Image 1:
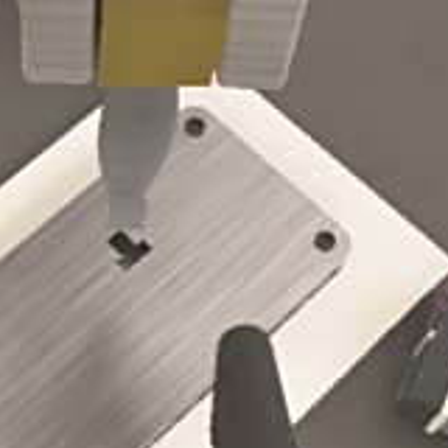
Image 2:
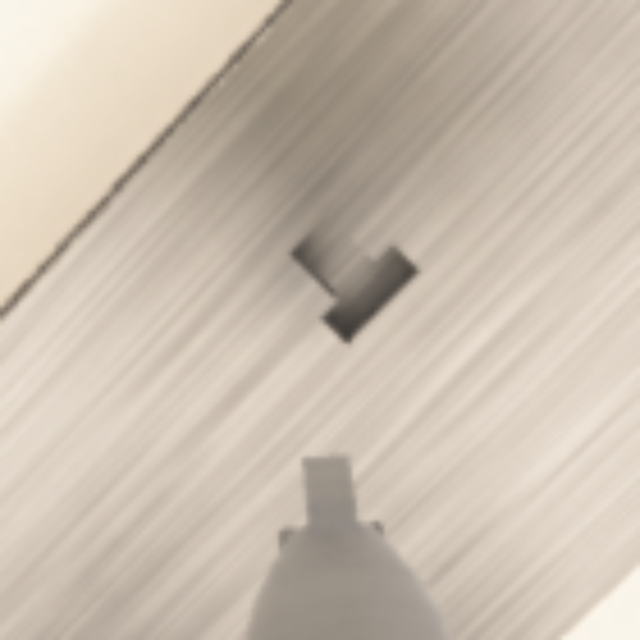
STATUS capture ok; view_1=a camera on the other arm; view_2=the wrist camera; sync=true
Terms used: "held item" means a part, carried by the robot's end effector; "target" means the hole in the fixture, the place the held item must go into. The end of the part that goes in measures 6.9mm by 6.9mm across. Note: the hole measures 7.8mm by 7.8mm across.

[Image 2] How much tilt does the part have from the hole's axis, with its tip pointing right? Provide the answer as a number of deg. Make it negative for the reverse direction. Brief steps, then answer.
Tip at (328, 504)
20 mm back along its center line: (343, 622)
If it were straight, that would be at (336, 617)
The difference has a component of 7.1 px right
At about 16.95 px/mm, that's 7.1 / 16.95 = 0.4 mm
Its tail end leans asin(0.4 / 20) = 1° that way, so its tip points left
So: -1

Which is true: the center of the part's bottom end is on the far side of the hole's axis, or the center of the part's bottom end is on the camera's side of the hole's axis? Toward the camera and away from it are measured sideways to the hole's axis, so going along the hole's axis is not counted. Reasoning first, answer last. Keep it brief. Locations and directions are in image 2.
Image 2: tip at (328, 504), hole at (346, 271)
Image 1: tip at (123, 212), hole at (126, 247)
Let g be the gap along the axis, d the offset away from image 2's camera, and s the offset to the right in image 2
s ≈ -2.6 mm
In image 2 it looks 14.6 mm out along the axis: 0.25 g + 0.97 d + 0.02 s = 14.6
In image 1 it looks 6.1 mm out along the axis: 0.45 g - 0.88 d + 0.15 s = 6.1
Solving: g = 29.2 mm, d = 7.6 mm
So: far side

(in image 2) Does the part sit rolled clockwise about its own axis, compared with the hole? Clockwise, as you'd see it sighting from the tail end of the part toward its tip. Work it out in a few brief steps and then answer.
Across its tip, its midline runs from (276, 508) to (380, 500)
Matched to the hole, that would run from (292, 540) to (365, 468)
So it's rolled about 42° clockwise
So: yes

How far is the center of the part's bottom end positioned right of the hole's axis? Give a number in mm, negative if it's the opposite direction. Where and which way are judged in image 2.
-2.6
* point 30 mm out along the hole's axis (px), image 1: (135, 173)
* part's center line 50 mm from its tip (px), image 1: (150, 49)
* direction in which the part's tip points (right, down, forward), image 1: [-0.05, 0.36, 0.93]
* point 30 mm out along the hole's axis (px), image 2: (359, 391)
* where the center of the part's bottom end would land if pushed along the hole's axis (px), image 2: (320, 375)
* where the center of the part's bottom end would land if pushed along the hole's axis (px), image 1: (115, 281)

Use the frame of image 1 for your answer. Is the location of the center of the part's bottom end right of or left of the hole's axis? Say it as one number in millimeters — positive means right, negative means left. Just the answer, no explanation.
-1.3

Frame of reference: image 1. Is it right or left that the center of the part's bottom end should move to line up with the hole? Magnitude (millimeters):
right, 1.3 mm
